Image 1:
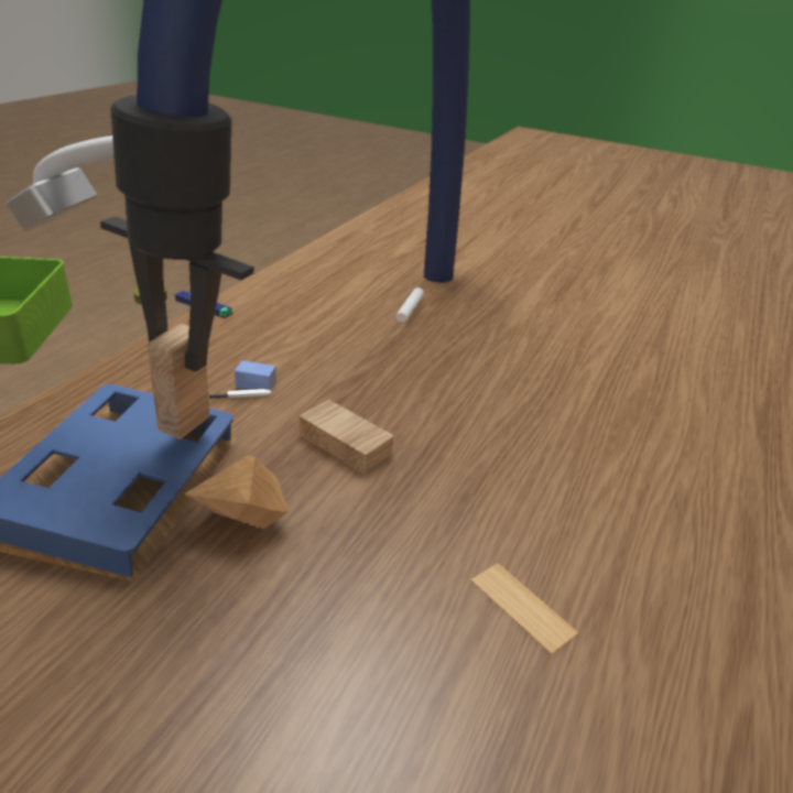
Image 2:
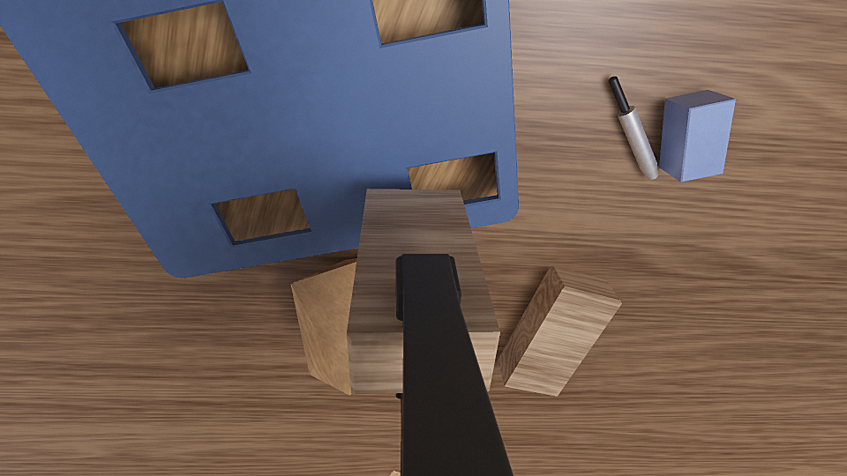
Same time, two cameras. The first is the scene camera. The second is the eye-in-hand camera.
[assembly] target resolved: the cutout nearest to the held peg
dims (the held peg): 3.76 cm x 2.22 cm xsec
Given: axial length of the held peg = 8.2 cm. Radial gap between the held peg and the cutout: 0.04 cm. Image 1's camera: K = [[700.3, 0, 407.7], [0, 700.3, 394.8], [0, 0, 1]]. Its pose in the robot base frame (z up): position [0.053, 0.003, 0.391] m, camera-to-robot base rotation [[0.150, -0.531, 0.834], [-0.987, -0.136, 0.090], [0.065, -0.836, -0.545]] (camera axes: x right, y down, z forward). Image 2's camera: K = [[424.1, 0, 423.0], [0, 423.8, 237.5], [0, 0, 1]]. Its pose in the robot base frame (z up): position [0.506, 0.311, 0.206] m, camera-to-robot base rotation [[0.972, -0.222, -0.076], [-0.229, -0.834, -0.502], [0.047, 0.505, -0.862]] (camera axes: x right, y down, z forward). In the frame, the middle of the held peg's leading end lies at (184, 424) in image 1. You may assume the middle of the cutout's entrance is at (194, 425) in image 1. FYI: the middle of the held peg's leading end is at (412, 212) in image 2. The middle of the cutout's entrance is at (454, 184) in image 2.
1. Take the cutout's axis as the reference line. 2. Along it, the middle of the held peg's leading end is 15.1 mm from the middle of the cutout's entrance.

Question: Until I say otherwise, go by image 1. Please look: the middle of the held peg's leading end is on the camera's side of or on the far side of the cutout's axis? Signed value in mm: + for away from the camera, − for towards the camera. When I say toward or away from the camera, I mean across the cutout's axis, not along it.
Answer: -17.9
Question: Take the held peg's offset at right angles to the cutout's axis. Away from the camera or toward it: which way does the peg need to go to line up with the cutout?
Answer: away
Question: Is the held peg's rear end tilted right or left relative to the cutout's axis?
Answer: Left
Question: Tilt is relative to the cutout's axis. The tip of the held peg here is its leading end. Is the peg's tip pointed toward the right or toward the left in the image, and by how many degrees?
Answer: Toward the right, 2°
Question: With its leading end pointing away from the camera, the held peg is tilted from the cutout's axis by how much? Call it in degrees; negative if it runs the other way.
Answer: -1
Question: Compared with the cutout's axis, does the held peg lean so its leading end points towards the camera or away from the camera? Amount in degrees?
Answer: 1° towards
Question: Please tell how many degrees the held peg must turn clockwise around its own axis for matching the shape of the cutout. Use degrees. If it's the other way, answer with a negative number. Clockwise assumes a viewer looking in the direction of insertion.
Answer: -12
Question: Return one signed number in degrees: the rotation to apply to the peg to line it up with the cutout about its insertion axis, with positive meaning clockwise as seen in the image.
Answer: -12
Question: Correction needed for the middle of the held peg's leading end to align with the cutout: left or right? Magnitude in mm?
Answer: 8.1 mm right
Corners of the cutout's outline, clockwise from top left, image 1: (192, 410), (217, 416), (197, 441), (171, 435)
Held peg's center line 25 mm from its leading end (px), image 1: (182, 399)
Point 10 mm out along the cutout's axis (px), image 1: (194, 415)
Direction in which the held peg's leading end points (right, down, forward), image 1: [-0.10, 0.83, 0.55]
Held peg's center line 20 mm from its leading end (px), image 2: (414, 237)
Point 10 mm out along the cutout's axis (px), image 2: (457, 195)
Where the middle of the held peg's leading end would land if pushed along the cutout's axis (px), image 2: (411, 194)
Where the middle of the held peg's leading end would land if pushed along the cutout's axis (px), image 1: (185, 438)
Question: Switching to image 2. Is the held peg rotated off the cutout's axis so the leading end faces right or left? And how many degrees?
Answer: 0°
